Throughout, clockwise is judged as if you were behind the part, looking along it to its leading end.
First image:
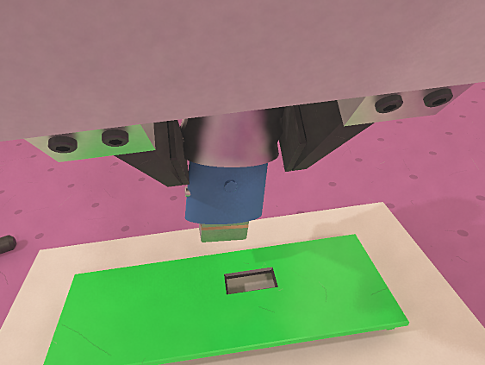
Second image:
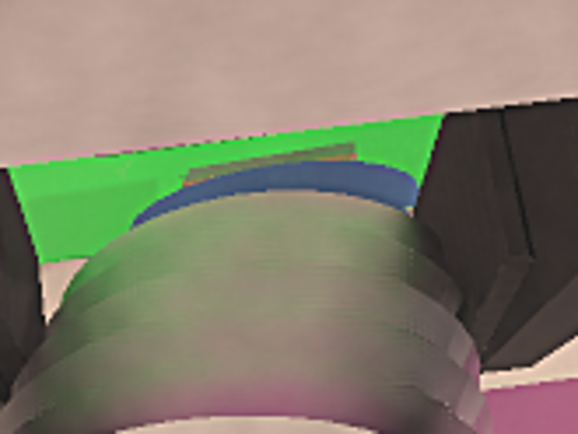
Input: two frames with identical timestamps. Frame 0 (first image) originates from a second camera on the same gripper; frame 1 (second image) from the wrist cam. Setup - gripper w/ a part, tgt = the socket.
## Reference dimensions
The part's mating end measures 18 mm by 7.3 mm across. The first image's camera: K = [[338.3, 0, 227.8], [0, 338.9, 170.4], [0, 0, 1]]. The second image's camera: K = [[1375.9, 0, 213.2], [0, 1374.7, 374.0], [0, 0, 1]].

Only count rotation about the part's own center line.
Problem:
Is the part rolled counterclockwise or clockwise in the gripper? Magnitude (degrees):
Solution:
Counterclockwise, 5°
